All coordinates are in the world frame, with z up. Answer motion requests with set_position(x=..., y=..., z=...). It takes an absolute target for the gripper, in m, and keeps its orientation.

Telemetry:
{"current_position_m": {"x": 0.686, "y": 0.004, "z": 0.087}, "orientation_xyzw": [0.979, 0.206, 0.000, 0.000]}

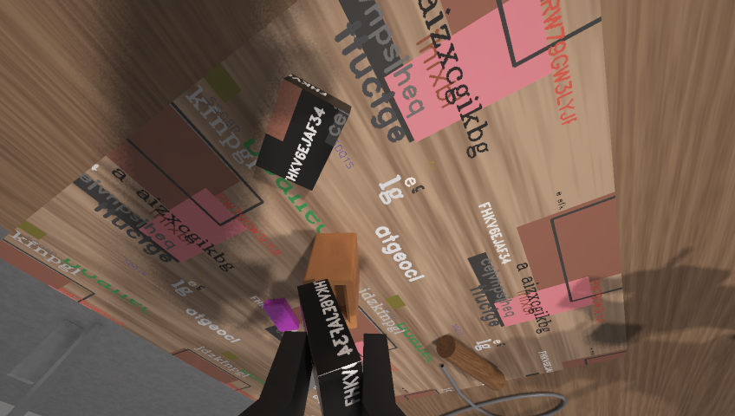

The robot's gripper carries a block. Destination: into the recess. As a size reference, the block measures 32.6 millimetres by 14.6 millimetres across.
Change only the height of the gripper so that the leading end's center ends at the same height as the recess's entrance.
set_position(x=0.686, y=0.004, z=0.066)
